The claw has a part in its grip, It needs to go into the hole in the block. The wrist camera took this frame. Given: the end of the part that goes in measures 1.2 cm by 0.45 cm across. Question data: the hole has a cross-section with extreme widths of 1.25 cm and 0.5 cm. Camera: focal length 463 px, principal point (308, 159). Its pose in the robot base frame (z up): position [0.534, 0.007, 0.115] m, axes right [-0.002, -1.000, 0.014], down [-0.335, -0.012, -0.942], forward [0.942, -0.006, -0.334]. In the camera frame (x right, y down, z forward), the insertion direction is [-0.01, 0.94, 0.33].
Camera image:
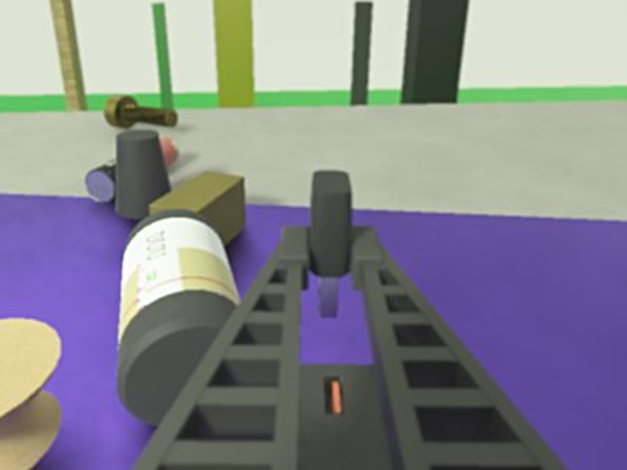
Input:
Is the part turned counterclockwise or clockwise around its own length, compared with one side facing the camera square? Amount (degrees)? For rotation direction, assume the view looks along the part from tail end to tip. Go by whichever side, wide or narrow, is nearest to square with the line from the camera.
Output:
Counterclockwise, 4 degrees
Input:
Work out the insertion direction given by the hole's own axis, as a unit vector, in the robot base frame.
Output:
[0.00, 0.00, -1.00]
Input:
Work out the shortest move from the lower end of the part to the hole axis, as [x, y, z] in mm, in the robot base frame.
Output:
[-0.9, -2.5, 0.0]
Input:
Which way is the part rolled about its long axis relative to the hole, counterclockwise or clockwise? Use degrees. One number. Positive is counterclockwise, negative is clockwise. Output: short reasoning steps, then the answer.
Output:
Across its tip, its midline runs from (317, 302) to (335, 302)
Matched to the hole, that would run from (317, 302) to (335, 302)
So it's rolled about 0°
So: 0
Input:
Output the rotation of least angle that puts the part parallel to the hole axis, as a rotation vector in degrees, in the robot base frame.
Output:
[0, 0, 0]
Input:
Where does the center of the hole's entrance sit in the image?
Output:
(333, 394)
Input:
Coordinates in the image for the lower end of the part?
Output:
(326, 302)
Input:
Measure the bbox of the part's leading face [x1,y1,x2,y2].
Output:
[317, 288, 337, 318]
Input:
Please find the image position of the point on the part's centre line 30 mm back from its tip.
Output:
(331, 192)
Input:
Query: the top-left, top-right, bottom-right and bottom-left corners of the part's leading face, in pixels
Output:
(317, 288), (334, 288), (337, 318), (318, 318)
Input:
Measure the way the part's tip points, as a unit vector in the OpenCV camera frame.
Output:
[-0.02, 0.94, 0.34]
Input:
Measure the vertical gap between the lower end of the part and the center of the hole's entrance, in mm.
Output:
28.5 mm
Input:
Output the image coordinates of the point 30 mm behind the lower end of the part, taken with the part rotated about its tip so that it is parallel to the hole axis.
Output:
(330, 191)
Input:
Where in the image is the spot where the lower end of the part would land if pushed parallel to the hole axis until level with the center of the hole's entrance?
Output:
(324, 391)
